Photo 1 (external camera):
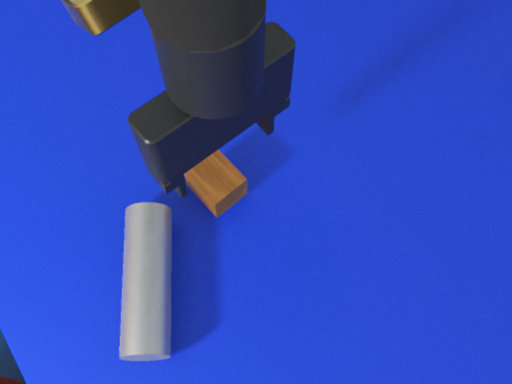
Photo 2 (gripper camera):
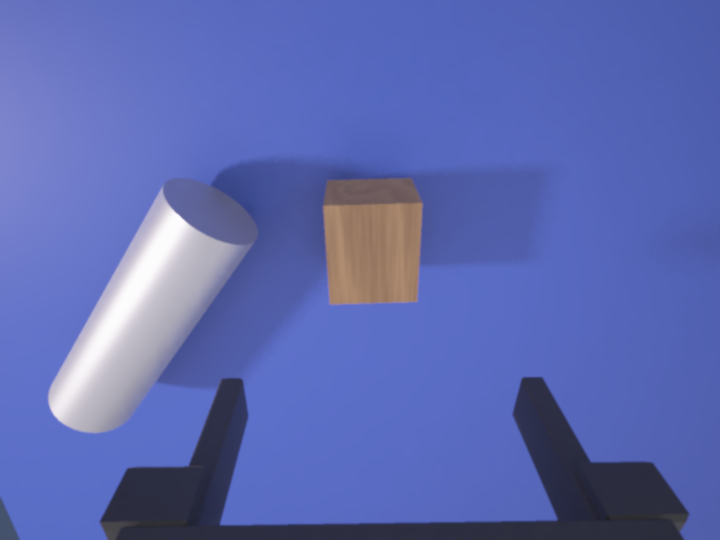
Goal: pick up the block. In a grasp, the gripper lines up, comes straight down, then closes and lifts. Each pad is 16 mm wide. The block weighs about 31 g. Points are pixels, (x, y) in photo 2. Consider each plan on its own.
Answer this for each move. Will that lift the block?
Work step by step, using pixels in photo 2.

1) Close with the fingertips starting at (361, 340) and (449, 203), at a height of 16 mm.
Way in: clear.
The fingers overlap it by 16 mm from their tips.
They meet a corner or a slope.
That's too steep for friction to hold.
Answer: No

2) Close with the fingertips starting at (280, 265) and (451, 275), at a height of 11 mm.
Way in: clear.
The fingers overlap it by 21 mm from their tips.
Width at the pads: 37 mm
Once gripped, the pads press on it head-on.
Weight: about 31 g
Center of mass: (371, 240), 19 mm horizontally from the middle of where it's gripped
The pads can hold that.
Answer: Yes

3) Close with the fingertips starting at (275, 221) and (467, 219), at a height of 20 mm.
Way in: clear.
The fingers overlap it by 12 mm from their tips.
Width at the pads: 36 mm
Once gripped, the pads press on it head-on.
Weight: about 31 g
Center of mass: (371, 240), 10 mm horizontally from the middle of where it's gripped
The pads can hold that.
Answer: Yes

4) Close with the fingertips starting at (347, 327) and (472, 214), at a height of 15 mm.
Way in: clear.
The fingers overlap it by 17 mm from their tips.
They meet a corner or a slope.
That's too steep for friction to hold.
Answer: No

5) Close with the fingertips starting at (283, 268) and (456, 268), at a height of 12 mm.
Way in: clear.
The fingers overlap it by 20 mm from their tips.
Width at the pads: 36 mm
Once gripped, the pads press on it head-on.
Weight: about 31 g
Center of mass: (371, 240), 18 mm horizontally from the middle of where it's gripped
The pads can hold that.
Answer: Yes

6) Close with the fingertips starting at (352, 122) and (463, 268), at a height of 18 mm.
Way in: clear.
The fingers overlap it by 14 mm from their tips.
They meet a corner or a slope.
That's too steep for friction to hold.
Answer: No
